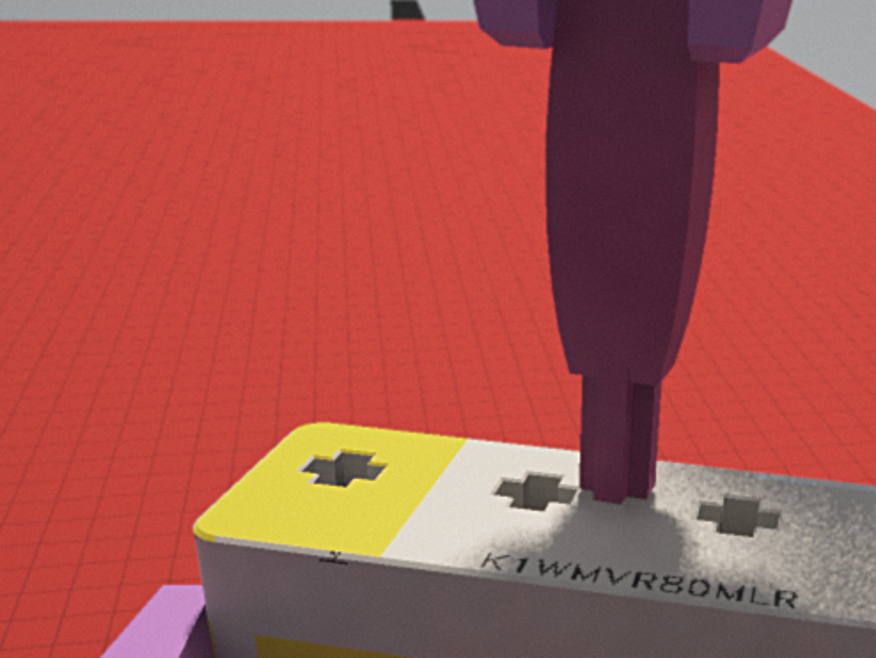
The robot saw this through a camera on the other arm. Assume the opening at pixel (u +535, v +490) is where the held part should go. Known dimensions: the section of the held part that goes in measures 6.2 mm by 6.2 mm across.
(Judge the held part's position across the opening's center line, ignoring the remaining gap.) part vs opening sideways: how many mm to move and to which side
7.1 mm, left
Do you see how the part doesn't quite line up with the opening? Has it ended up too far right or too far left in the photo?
It's ended up too far right.
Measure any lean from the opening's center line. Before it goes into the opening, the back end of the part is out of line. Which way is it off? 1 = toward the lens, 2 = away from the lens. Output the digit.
2
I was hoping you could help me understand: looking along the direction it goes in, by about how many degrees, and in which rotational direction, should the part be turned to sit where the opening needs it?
5.1° counterclockwise
